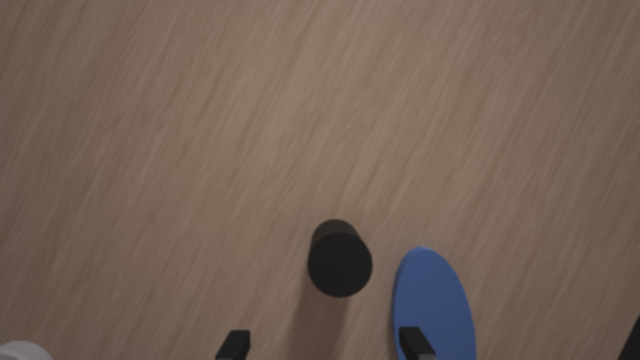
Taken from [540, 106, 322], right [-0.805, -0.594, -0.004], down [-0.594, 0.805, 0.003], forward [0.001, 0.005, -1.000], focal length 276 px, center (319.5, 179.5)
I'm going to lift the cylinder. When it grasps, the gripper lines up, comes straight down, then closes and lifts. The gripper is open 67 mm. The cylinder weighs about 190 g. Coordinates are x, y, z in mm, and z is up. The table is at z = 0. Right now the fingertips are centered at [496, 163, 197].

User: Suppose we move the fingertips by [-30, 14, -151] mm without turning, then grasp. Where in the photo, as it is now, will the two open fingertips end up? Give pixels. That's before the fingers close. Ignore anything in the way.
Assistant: [305, 280] and [371, 278]

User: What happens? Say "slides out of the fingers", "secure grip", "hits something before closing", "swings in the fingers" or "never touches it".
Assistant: slides out of the fingers
